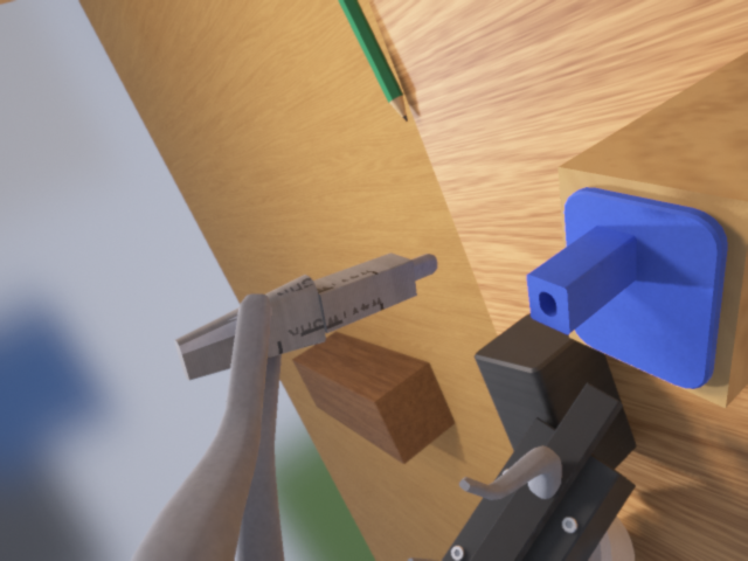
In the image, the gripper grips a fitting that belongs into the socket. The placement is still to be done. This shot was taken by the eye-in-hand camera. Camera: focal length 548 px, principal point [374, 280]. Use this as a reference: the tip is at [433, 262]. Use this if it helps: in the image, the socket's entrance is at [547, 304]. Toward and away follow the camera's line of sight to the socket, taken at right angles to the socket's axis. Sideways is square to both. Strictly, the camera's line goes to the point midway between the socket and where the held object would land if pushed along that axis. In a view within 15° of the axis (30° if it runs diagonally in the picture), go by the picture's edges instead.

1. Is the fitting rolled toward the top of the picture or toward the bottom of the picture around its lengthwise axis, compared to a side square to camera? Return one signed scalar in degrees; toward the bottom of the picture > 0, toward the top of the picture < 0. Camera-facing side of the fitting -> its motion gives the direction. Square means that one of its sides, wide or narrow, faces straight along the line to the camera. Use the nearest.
25

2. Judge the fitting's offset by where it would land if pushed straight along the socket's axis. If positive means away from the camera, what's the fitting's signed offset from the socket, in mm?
+17 mm

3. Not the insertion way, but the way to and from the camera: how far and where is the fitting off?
17 mm too far from the camera

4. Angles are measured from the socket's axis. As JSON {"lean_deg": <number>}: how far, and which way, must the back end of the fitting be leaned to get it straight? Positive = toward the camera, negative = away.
{"lean_deg": -7}

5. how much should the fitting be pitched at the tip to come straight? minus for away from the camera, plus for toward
+7°

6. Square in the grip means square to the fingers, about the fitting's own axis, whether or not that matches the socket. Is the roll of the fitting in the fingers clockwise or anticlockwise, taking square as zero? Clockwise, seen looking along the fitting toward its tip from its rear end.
anticlockwise

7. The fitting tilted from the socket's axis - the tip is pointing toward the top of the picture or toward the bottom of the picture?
down
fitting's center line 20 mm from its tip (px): [342, 297]
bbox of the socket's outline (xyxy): [538, 291, 557, 316]
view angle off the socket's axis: 53 degrees
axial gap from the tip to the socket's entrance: 3 mm
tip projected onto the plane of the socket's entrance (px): [444, 255]
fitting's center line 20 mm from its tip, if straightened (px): [347, 316]
